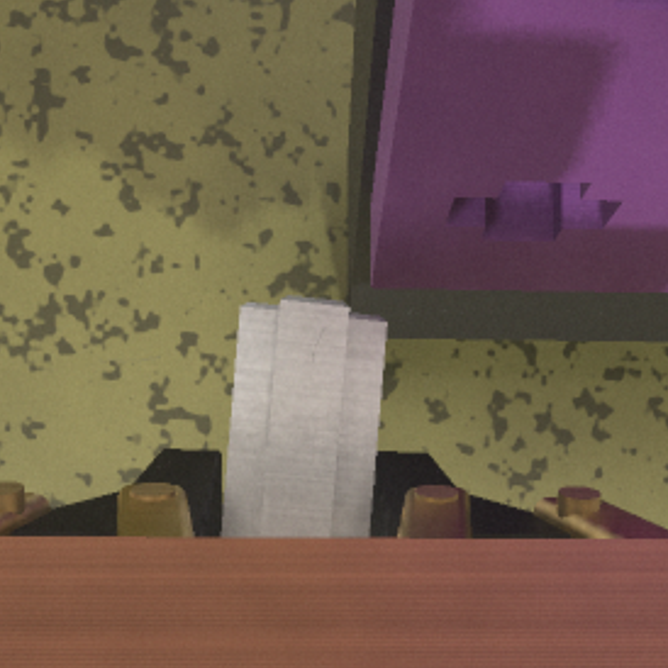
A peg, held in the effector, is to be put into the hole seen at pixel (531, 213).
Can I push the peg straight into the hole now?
No. Tilt the peg's tail end 5 deg right, pivoting on its tip. Shift the peg 25.8 mm right and 8.8 mm to the near side. Then push it straight in.
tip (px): (314,315)
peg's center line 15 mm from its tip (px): (304,436)
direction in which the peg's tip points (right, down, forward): [0.08, -1.00, 0.00]
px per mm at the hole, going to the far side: 3.2
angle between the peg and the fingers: 66 deg
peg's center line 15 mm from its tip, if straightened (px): (314,437)
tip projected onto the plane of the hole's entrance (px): (314,241)
